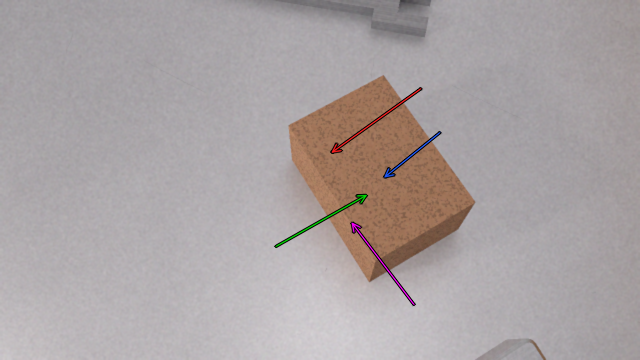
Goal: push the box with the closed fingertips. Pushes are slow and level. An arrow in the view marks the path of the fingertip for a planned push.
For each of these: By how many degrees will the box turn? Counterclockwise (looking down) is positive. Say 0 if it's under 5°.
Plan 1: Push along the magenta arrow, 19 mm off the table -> -19
